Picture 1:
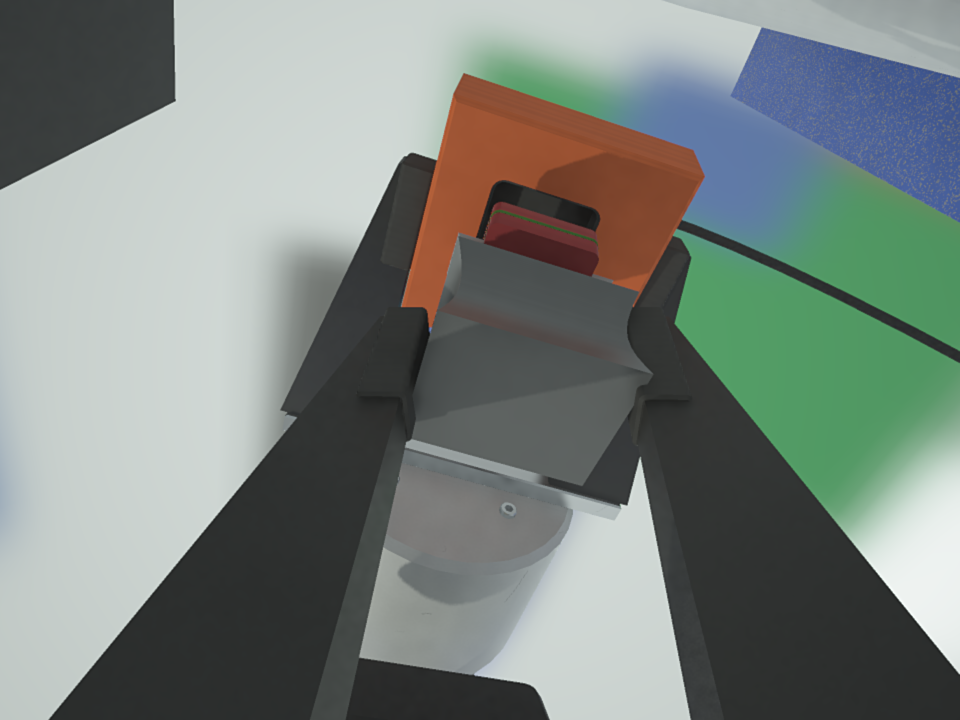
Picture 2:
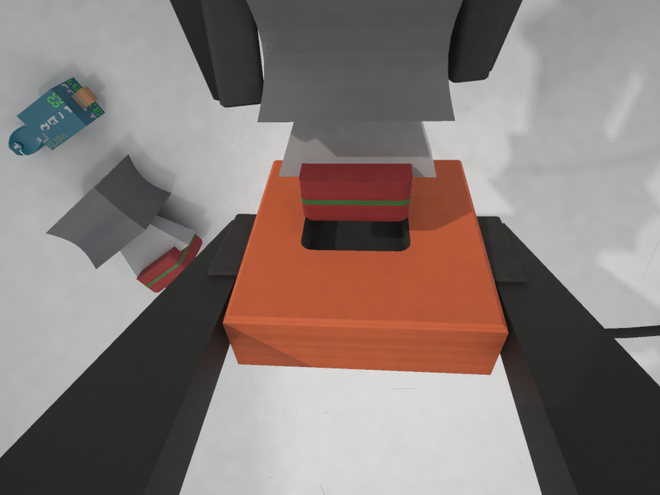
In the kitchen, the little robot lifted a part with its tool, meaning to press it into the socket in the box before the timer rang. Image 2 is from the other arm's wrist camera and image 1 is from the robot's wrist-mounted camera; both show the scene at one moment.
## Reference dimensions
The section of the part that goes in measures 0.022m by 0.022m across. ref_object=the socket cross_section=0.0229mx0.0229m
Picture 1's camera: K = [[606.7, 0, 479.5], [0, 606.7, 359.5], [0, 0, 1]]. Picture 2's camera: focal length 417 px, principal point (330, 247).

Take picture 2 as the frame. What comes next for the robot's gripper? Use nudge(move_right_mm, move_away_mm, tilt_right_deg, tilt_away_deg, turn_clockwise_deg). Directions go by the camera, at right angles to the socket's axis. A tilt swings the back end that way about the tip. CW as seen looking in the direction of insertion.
nudge(-0.1, -0.1, 0, 0, 0)
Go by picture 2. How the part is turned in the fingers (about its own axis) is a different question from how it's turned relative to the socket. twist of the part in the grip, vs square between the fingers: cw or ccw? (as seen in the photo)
cw
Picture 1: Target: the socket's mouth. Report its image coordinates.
(531, 243)
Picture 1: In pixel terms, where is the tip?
(530, 259)
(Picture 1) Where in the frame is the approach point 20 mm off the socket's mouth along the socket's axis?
(526, 292)
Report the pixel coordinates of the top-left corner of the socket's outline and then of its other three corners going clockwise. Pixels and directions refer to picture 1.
(497, 180), (600, 213), (561, 298), (468, 270)
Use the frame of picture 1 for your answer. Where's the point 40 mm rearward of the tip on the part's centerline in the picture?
(519, 383)
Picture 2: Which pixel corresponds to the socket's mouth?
(356, 215)
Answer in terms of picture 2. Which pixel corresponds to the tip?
(356, 190)
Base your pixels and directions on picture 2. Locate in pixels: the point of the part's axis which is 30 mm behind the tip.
(356, 52)
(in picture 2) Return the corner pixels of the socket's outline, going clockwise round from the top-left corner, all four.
(313, 186), (402, 186), (407, 249), (303, 247)
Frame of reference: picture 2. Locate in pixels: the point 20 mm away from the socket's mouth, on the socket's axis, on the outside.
(355, 139)
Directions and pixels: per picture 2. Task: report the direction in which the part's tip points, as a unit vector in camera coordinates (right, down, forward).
[0.05, 0.72, 0.70]
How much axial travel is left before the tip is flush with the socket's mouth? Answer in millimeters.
7.1 mm
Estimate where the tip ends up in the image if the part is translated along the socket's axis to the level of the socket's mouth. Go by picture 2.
(356, 214)
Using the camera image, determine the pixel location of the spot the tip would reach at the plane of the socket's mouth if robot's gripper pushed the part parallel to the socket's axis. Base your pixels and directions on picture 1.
(532, 243)
